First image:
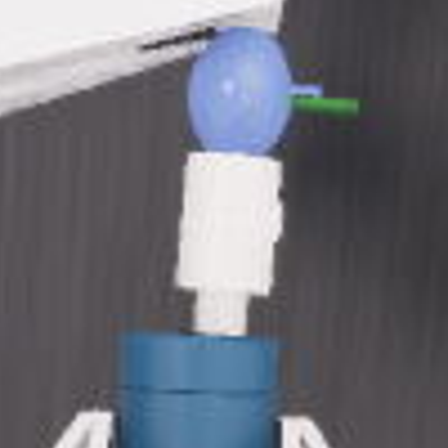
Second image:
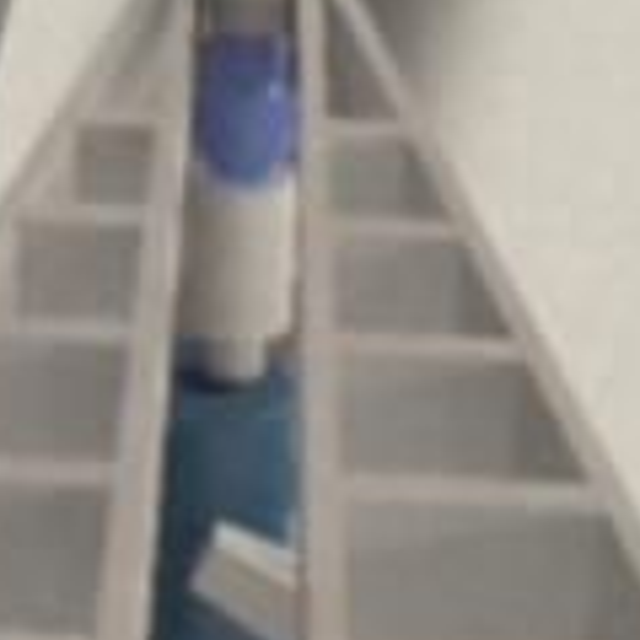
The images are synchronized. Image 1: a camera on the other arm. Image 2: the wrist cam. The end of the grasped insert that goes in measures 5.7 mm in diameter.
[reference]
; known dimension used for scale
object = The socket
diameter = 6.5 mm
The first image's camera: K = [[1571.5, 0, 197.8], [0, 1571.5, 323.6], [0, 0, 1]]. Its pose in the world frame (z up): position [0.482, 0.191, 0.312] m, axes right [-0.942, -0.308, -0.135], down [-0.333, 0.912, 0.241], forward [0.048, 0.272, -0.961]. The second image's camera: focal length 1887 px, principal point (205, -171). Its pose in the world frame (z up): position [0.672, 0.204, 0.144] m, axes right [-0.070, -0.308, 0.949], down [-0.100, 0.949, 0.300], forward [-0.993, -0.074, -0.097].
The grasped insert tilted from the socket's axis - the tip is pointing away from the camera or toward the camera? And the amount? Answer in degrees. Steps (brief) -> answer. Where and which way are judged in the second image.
If it were straight, the grasped insert would be seen about 63° from end-on
It's seen about 65° from end-on
Its back end leans 65 - 63 = 2° away from the camera, so its tip points toward the camera
Final answer: Toward, 2°

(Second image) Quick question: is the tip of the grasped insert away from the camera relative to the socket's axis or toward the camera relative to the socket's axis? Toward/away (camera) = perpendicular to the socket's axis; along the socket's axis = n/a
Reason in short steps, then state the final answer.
The second image: tip at (233, 367), socket at (205, 379)
The first image: tip at (218, 333), socket at (199, 335)
Let g be the gap along the axis, d the offset away from the second image's camera, and s the offset to the right in the second image
s ≈ 2.7 mm
In the second image it looks 1.2 mm out along the axis: 0.88 g + 0.47 d = 1.2
In the first image it looks 2.1 mm across the axis (right is positive): 1.0 d + 0.01 s = 2.1
Solving: g = 0.3 mm, d = 2.1 mm
Final answer: Away
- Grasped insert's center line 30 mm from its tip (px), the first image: (243, 64)
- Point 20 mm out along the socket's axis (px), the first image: (206, 157)
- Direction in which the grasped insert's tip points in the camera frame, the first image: [-0.09, 1.00, 0.00]
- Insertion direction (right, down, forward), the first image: [-0.04, 1.00, 0.01]
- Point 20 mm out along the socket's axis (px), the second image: (212, 179)
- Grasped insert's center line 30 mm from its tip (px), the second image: (244, 62)
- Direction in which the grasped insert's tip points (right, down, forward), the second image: [-0.03, 0.99, 0.15]
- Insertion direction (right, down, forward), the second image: [-0.03, 0.98, 0.20]
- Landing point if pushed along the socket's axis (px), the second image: (233, 370)
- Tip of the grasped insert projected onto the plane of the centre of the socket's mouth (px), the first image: (218, 336)

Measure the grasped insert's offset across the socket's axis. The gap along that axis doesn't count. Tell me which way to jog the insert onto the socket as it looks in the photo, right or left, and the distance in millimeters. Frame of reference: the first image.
Left, 2.1 millimeters

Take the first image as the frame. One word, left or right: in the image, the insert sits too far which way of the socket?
right
